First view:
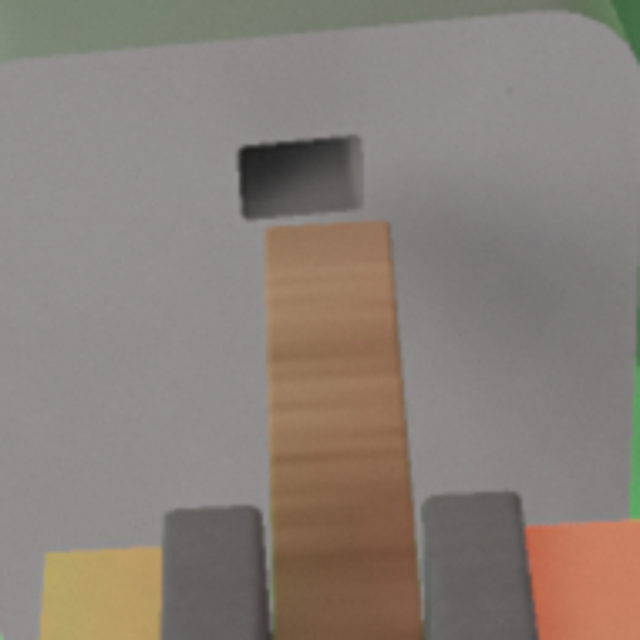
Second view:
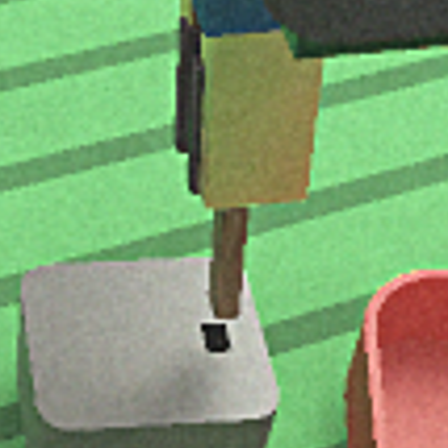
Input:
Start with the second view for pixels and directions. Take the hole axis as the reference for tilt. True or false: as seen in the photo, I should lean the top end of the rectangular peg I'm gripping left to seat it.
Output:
False
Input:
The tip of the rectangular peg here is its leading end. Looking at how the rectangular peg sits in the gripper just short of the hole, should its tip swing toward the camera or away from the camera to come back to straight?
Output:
Its tip should swing 3° away from the camera.
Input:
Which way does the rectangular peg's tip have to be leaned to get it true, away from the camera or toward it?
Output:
Away
